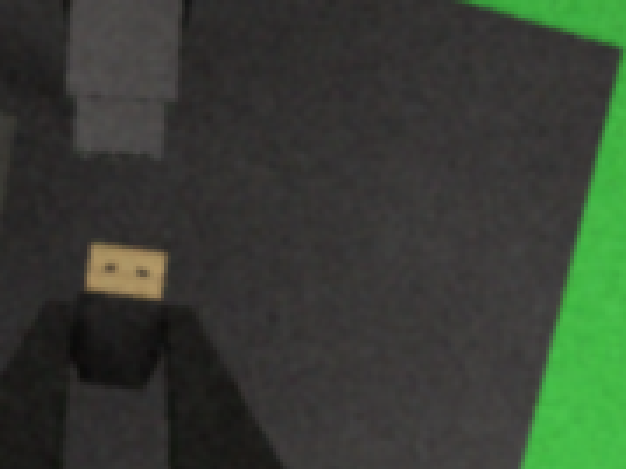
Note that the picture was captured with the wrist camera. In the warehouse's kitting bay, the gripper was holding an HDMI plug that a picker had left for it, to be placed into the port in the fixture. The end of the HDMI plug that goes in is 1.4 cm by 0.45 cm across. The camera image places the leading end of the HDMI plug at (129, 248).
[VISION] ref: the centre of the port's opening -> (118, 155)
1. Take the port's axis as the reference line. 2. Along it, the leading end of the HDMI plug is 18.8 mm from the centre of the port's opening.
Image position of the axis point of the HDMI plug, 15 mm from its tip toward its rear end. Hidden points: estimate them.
(119, 326)

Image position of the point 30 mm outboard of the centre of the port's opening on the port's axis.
(110, 307)

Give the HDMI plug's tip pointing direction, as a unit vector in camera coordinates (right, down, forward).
[0.13, -0.99, 0.02]

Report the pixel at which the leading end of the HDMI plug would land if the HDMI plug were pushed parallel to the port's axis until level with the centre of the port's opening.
(134, 150)

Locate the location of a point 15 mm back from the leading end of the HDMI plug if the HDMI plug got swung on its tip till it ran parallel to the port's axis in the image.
(125, 327)

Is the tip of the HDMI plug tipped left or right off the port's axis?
Right

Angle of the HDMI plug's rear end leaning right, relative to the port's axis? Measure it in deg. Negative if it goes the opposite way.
-4

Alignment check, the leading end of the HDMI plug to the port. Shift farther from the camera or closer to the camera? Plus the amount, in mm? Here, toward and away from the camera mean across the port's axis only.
Hard to tell from this view: somewhere between 6 mm closer and 8 mm farther. A closer look or another angle would help.
